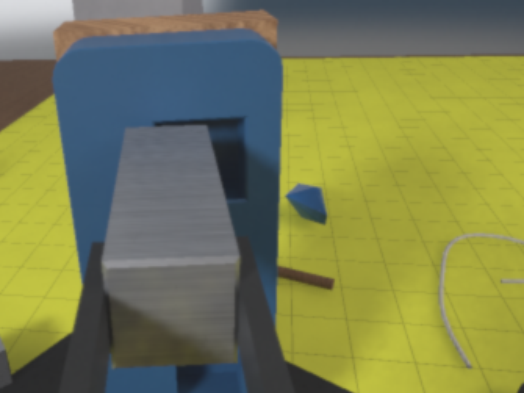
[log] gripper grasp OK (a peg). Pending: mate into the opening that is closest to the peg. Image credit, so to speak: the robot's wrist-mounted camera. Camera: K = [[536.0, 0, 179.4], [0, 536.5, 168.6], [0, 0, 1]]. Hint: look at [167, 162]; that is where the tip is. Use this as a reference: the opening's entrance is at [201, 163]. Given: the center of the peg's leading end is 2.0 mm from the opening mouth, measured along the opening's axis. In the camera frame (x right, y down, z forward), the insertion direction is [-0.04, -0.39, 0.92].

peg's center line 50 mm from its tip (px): [170, 251]
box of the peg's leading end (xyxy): [128, 126, 203, 196]
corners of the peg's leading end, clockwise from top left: [128, 129], [203, 126], [203, 193], [133, 196]
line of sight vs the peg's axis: 22.5 degrees
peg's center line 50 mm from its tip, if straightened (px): [170, 251]
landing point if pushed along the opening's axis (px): [167, 160]
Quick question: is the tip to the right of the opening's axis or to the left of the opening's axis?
left
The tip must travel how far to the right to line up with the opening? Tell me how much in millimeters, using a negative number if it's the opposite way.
+10.3
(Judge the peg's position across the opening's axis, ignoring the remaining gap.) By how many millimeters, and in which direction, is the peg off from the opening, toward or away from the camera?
2.3 mm toward the camera
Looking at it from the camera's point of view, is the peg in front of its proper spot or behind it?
front
